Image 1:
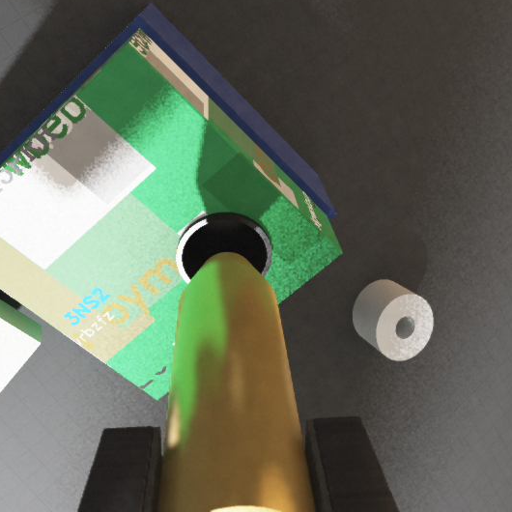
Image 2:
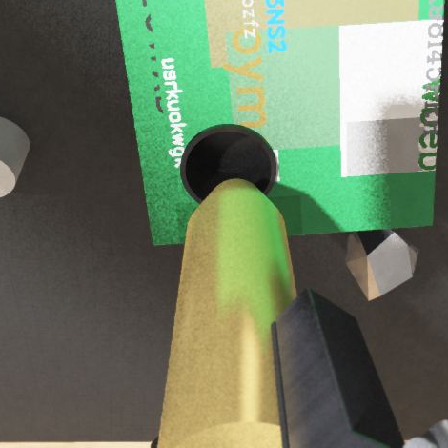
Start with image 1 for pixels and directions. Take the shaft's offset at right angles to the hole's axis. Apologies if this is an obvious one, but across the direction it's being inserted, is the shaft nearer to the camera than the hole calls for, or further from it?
nearer
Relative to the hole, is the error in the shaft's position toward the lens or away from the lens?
Toward the lens
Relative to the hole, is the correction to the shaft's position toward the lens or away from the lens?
Away from the lens
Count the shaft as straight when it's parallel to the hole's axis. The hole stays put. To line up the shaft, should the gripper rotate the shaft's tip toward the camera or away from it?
Rotate the tip 2° toward the camera.
